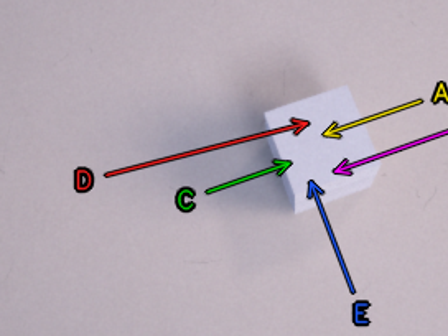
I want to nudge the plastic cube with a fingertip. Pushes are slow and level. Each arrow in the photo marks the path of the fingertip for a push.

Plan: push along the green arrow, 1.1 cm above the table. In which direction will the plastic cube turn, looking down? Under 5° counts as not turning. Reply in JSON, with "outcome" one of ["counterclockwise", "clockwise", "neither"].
{"outcome": "neither"}
